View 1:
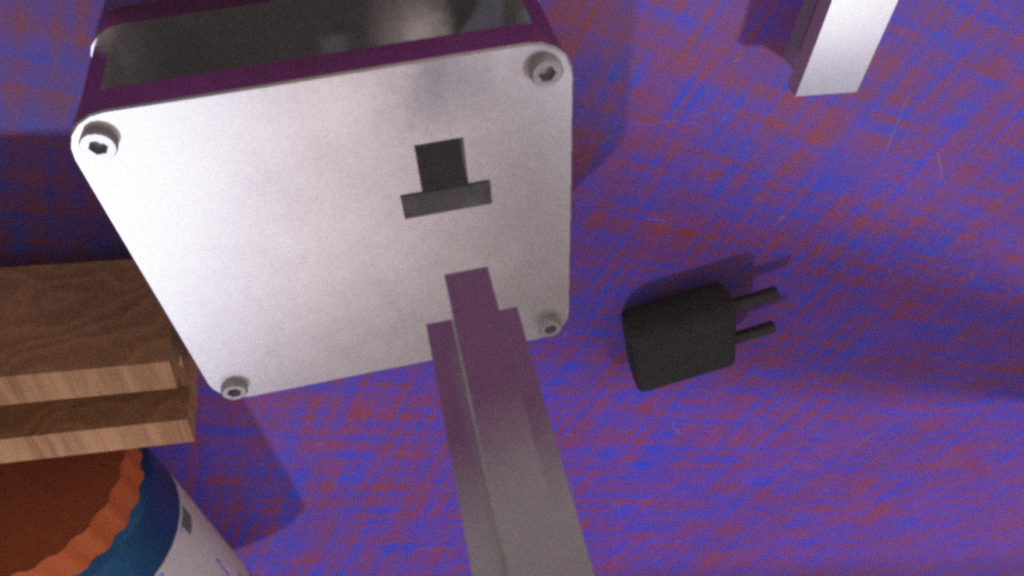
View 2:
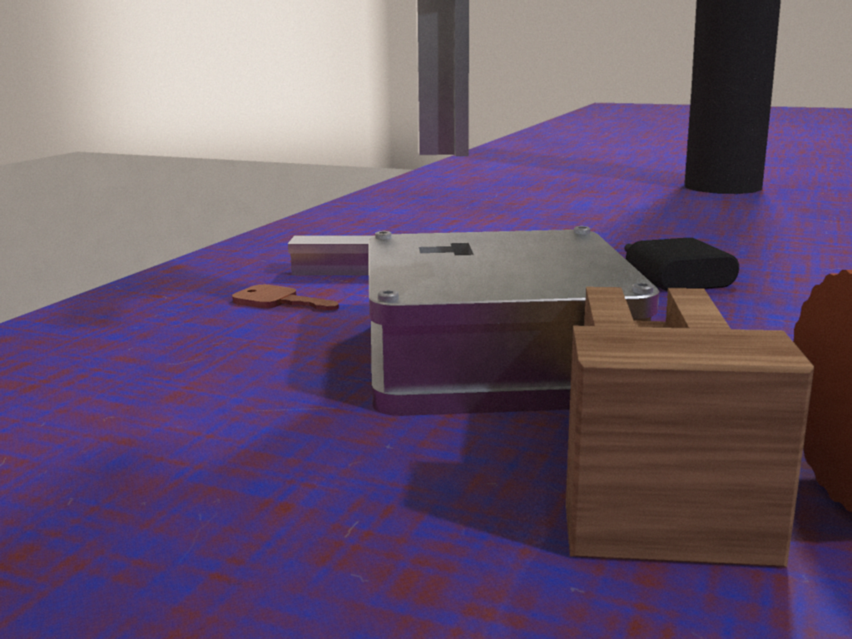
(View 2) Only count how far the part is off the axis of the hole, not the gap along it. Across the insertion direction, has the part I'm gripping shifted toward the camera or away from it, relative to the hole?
It has shifted toward the camera.
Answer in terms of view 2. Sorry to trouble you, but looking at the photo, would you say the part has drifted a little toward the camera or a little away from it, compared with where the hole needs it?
toward
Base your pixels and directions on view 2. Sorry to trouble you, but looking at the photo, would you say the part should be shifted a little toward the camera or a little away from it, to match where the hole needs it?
away
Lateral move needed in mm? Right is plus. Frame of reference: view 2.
0.8 mm
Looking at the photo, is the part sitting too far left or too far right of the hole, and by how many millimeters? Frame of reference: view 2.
Too far left, 0.8 mm
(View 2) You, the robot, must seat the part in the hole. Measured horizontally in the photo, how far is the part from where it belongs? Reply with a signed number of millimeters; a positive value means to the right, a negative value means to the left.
-0.8 mm
